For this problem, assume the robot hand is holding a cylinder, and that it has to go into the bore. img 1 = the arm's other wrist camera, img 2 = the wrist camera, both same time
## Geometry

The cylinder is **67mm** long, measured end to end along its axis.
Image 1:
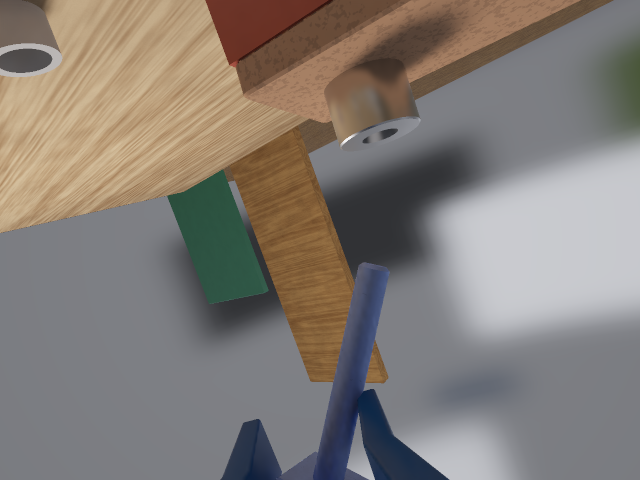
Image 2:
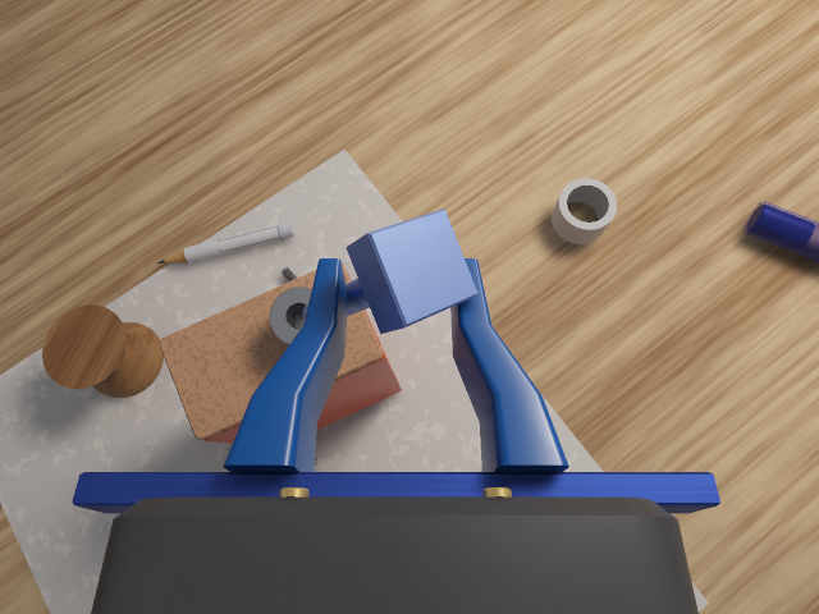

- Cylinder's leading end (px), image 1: (374, 264)
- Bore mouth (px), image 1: (380, 136)
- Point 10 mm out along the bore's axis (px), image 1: (391, 172)
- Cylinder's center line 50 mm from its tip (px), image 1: (332, 457)
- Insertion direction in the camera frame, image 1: [-0.28, -0.96, 0.04]
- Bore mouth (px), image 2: (298, 315)
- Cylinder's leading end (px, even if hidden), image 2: (313, 314)
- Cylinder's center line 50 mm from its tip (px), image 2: (387, 282)
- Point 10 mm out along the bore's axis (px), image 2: (293, 311)
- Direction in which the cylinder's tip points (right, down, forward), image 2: [-0.48, 0.15, 0.86]
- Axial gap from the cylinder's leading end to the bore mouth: 31.8 mm
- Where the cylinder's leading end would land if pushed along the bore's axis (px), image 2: (328, 327)
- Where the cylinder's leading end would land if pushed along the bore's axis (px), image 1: (339, 144)
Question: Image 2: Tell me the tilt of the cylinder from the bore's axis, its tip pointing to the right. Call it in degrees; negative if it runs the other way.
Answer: -29
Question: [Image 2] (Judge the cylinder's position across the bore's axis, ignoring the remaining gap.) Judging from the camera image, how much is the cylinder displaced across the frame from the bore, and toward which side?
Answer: 11.1 mm toward the right
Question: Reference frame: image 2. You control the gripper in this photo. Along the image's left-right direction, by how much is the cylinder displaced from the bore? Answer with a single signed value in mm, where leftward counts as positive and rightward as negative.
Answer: -11.1 mm
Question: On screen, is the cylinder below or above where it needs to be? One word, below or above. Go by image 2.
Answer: below
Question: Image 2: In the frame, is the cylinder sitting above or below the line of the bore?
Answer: Below
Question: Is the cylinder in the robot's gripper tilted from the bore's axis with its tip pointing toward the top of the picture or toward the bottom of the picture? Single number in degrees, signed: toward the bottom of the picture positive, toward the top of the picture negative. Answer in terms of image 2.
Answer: +1
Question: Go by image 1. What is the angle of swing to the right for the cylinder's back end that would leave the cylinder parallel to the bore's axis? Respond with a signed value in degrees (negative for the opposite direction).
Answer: +29
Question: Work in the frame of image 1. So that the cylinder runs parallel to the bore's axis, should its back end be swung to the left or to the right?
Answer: Right
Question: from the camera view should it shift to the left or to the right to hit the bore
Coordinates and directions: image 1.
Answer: to the right
